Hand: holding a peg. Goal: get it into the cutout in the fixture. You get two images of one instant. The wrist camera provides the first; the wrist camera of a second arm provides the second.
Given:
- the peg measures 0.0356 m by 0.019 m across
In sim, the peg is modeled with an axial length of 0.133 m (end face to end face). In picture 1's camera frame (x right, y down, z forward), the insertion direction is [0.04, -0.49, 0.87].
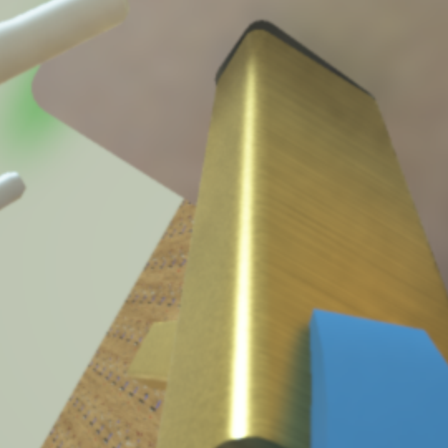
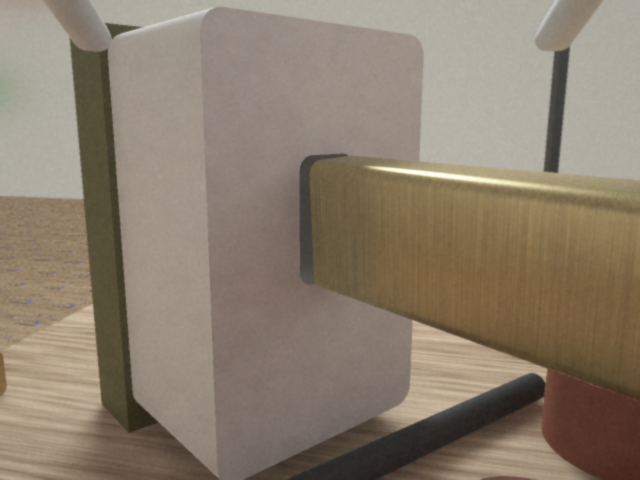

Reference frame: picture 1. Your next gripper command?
Turn the peg 3 deg clockwise, as seen from its rear end. Then guide it straight in.
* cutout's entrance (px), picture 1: [296, 93]
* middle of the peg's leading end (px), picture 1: [297, 99]
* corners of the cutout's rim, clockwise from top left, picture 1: [257, 12], [384, 103], [332, 168], [208, 84]
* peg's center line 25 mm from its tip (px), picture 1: [301, 139]
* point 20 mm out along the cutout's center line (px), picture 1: [299, 123]
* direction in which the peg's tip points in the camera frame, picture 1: [0.03, -0.50, 0.87]
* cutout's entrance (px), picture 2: [327, 219]
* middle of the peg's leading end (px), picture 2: [338, 221]
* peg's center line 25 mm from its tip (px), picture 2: [406, 236]
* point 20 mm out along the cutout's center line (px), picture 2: [377, 229]
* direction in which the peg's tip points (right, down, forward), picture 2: [-0.65, -0.17, 0.74]
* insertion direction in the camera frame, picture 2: [-0.65, -0.17, 0.74]
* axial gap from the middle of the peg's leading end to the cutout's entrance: 5 mm
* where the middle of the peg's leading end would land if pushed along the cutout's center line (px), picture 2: [327, 219]
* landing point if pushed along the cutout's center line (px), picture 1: [296, 93]
